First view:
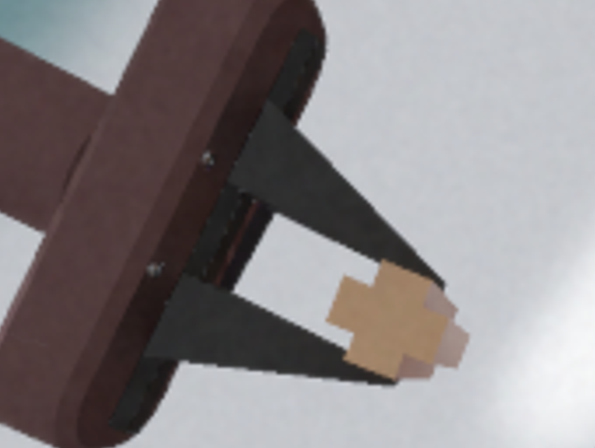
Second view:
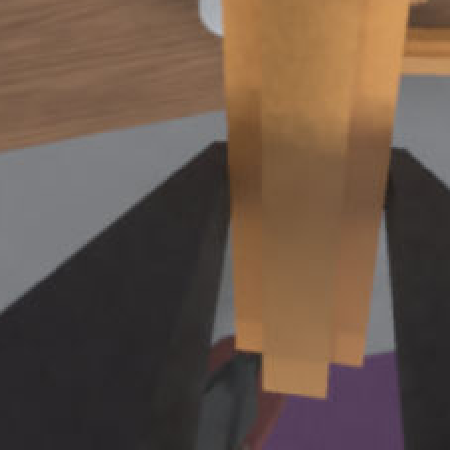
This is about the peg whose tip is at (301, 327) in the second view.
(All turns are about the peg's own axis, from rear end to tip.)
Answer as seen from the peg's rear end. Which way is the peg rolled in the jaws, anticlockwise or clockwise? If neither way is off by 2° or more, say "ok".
clockwise

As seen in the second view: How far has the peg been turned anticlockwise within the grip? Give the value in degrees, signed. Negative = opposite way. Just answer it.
-5

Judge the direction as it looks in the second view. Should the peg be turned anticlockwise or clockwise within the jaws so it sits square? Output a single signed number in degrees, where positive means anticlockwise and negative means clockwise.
+5

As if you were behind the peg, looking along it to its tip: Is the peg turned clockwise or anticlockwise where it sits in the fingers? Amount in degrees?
clockwise, 5°
